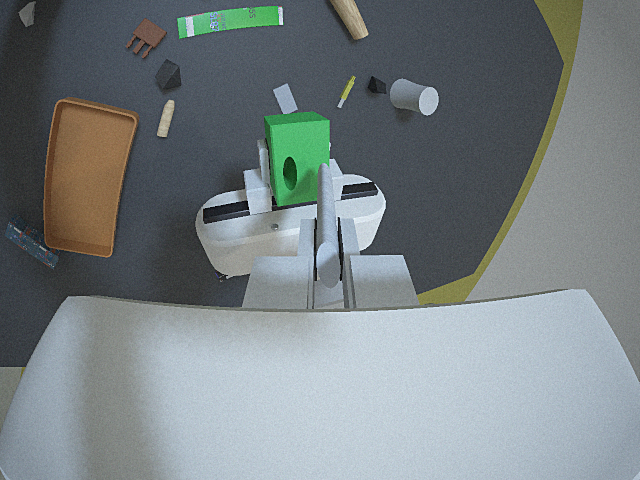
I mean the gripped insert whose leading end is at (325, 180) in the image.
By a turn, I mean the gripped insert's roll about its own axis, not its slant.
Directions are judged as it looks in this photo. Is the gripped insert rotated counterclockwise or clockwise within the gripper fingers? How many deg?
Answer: Counterclockwise, 5°
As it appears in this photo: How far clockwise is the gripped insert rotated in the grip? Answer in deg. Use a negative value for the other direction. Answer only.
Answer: -5
